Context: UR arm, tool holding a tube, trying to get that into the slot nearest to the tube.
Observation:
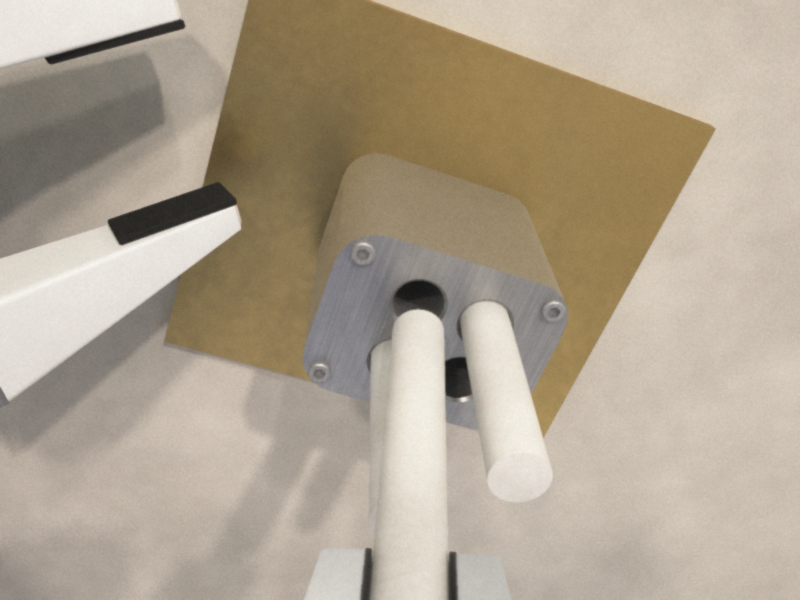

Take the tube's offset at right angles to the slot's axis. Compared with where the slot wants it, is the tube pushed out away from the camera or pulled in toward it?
Pushed out

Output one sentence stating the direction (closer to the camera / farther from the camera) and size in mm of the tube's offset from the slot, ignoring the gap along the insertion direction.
The tube is 3.0 mm farther from the camera.

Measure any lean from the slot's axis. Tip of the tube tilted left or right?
Right
